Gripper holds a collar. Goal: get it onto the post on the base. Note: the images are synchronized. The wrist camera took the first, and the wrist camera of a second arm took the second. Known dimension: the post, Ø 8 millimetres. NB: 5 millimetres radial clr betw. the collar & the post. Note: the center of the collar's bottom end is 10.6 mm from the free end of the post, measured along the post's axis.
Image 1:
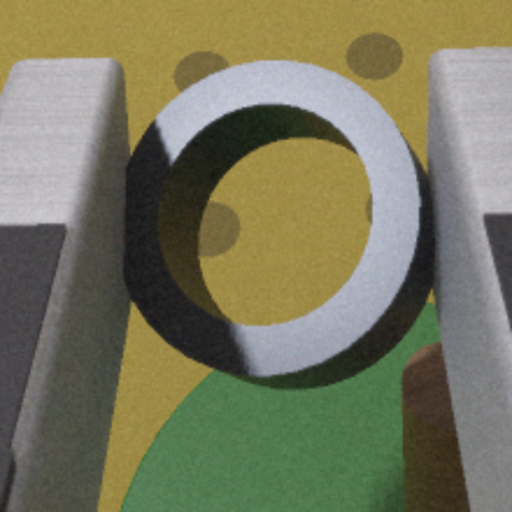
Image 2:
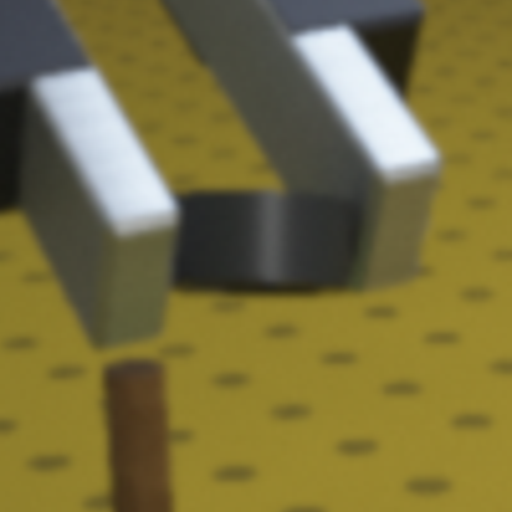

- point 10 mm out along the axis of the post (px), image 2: [129, 291]
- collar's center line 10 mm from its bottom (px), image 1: [266, 214]
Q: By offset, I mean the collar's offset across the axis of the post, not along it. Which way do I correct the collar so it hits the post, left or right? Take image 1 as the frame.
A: right
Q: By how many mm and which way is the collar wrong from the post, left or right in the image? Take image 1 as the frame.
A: 12.4 mm left
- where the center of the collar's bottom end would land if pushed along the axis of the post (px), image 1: [304, 292]
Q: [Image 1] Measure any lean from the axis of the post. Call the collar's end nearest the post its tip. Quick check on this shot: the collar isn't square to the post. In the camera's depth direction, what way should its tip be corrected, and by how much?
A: Toward the camera, 16°
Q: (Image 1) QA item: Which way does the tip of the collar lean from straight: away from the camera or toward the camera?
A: The tip leans 16° away from the camera.
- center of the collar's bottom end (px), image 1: [296, 238]
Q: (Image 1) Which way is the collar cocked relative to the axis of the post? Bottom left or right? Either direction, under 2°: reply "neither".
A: right
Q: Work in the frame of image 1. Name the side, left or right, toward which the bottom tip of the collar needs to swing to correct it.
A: left
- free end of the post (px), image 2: [133, 367]
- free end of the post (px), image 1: [446, 384]
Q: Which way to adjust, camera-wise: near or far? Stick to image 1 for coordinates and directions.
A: Near.
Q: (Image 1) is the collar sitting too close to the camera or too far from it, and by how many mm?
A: too far from the camera, 9.4 mm
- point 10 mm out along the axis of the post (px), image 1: [448, 336]
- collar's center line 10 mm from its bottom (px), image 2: [250, 210]
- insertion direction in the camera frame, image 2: [0.03, 0.96, 0.29]
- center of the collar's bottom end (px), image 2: [249, 289]
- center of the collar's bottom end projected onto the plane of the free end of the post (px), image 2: [252, 370]
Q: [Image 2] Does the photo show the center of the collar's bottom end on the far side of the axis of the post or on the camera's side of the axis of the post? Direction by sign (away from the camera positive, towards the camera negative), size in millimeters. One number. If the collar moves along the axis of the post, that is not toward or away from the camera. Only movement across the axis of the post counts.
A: -4.1
